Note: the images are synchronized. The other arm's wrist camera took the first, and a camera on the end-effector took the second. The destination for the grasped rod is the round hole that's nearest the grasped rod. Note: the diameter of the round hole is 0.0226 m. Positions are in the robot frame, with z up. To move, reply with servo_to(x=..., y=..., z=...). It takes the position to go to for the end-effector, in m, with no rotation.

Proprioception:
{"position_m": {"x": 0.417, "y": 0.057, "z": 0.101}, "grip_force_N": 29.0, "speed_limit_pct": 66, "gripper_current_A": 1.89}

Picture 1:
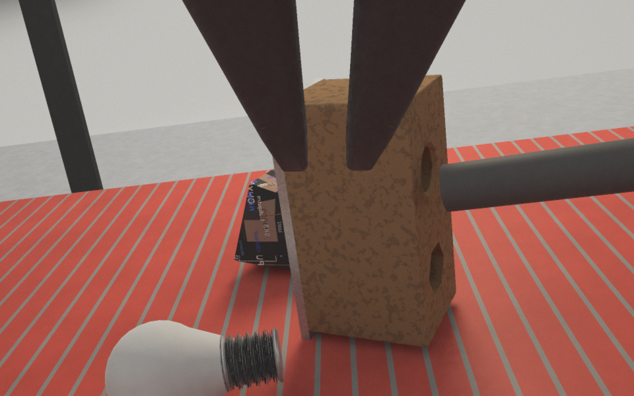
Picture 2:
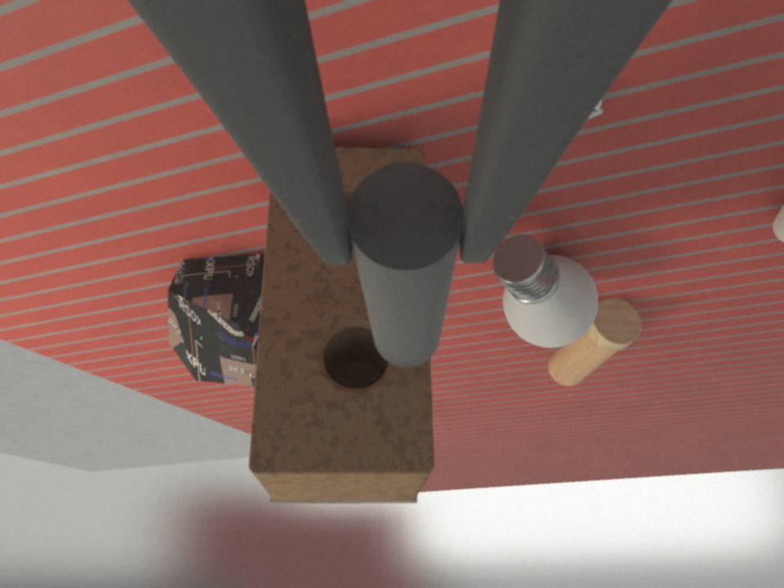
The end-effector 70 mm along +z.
servo_to(x=0.417, y=0.057, z=0.171)
